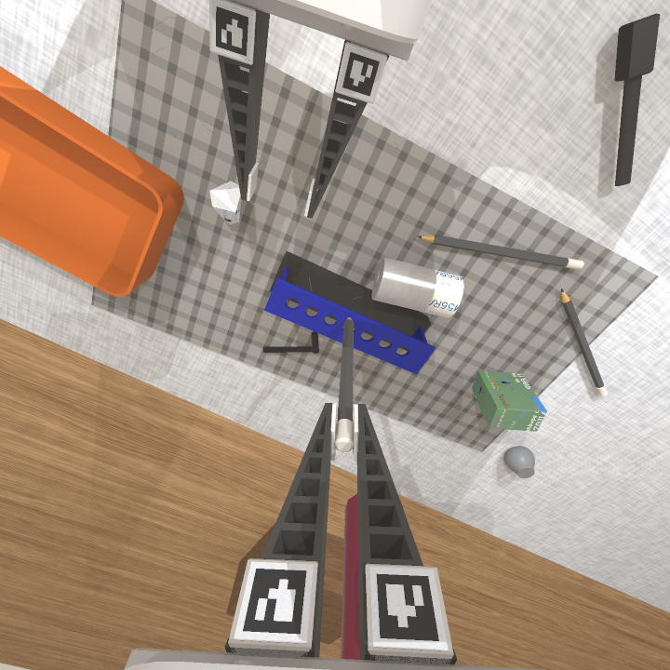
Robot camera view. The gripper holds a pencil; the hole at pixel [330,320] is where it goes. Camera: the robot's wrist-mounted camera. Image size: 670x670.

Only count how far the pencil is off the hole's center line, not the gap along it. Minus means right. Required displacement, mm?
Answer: 13.0 mm
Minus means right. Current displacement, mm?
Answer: -13.0 mm
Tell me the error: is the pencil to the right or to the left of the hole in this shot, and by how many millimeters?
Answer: To the right, 13.0 millimeters
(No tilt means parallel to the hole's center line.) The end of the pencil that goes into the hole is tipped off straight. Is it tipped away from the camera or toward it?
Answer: away
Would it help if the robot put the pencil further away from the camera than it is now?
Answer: Yes
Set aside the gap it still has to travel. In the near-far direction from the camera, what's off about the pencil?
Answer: It's too near the camera.
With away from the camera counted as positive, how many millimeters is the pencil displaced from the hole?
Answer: -3.9 mm
